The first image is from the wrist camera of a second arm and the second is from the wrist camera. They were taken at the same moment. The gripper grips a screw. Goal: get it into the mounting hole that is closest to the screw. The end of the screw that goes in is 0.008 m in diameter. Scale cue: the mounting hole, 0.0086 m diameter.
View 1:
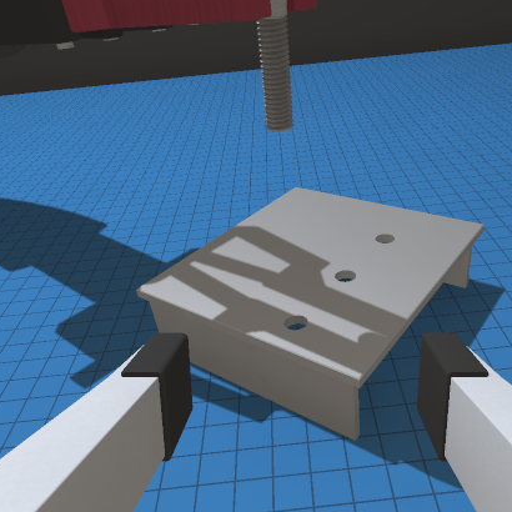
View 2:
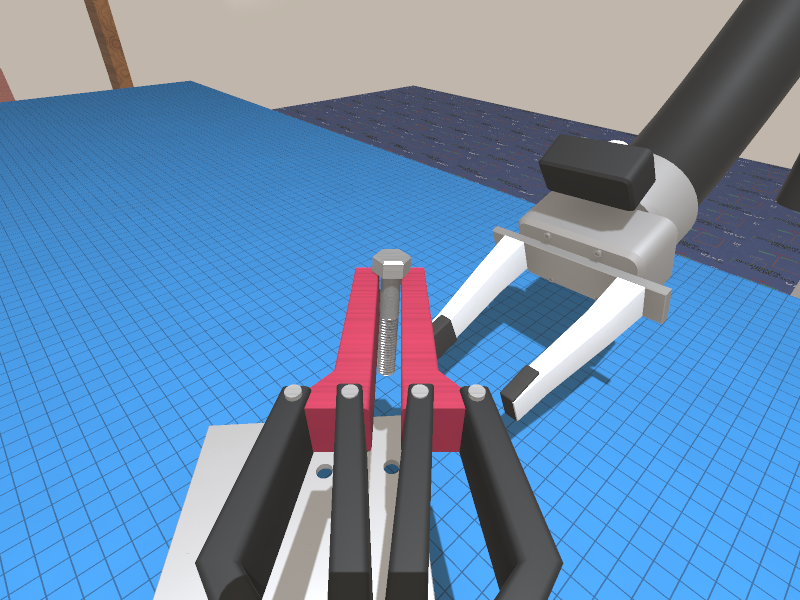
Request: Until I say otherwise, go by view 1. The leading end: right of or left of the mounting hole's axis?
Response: Right
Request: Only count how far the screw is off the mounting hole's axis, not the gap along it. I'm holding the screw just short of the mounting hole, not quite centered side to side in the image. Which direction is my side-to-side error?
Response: Rightward.
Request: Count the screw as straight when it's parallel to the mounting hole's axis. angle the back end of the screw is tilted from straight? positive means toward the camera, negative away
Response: +5°
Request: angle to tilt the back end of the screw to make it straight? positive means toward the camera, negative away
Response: -5°
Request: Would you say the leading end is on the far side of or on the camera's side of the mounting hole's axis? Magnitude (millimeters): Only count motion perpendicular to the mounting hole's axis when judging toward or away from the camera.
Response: 2.0 mm to the far side
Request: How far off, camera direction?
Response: 2.0 mm too far from the camera.
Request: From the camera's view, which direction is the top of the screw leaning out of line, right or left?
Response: Right
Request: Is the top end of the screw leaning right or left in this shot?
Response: Right.
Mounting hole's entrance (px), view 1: (296, 322)
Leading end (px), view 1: (279, 126)
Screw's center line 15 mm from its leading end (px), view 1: (275, 71)
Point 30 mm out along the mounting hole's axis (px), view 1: (287, 249)
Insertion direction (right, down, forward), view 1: [0.08, 0.81, 0.57]
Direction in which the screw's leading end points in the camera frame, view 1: [0.04, 0.76, 0.65]
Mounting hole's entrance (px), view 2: (391, 466)
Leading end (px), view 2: (386, 370)
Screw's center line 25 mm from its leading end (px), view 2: (388, 321)
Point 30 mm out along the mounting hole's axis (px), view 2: (391, 429)
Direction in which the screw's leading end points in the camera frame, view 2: [-0.06, 0.86, 0.51]
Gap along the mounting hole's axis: 68.9 mm
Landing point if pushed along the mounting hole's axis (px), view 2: (386, 466)
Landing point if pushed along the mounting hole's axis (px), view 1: (300, 318)
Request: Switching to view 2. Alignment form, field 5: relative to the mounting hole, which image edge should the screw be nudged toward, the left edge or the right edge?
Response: Right edge
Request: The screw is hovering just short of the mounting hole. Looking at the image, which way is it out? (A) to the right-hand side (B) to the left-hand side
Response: B
